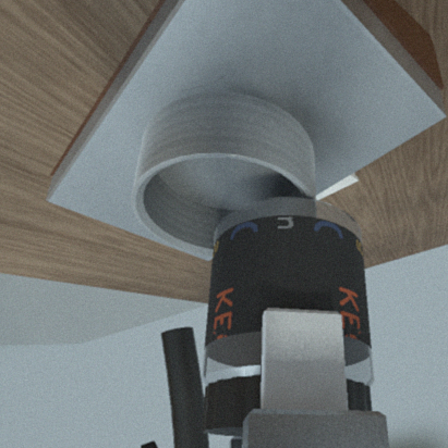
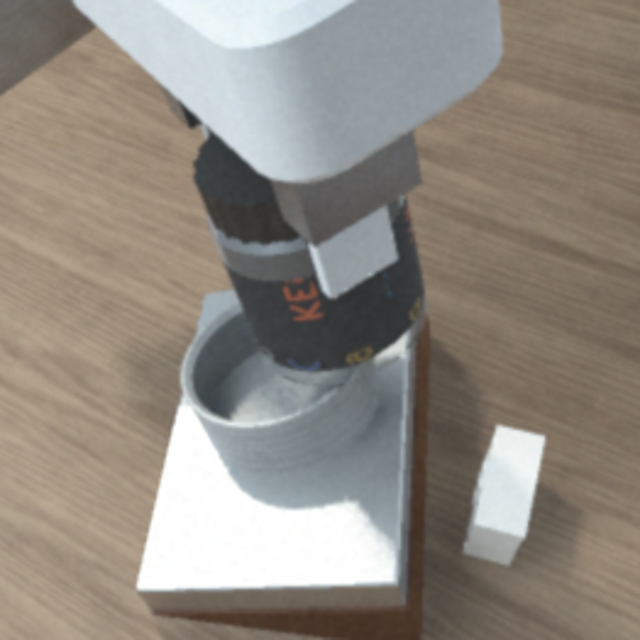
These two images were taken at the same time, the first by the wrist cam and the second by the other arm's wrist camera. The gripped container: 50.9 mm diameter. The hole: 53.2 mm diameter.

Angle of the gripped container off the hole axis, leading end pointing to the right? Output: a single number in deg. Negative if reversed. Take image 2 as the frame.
0
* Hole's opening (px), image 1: x=226, y=217
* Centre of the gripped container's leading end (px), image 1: x=287, y=236
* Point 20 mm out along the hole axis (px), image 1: x=222, y=271
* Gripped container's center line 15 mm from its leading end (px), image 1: x=287, y=274
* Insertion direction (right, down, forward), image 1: [0.00, -0.90, 0.43]
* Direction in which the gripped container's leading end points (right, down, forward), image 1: [0.01, -0.91, 0.42]
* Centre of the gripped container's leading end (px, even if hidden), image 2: x=341, y=325
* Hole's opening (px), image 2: x=269, y=352
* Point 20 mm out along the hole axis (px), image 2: x=250, y=304
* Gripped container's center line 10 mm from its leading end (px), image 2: x=334, y=301
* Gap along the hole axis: 0.8 mm
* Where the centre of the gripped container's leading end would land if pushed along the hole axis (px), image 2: x=342, y=327
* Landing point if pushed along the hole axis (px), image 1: x=287, y=234
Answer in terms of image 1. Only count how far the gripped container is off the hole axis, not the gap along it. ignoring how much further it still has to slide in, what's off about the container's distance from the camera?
it's too far
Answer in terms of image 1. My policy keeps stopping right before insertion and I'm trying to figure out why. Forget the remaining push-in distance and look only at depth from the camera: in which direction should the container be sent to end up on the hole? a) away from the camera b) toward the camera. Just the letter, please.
b
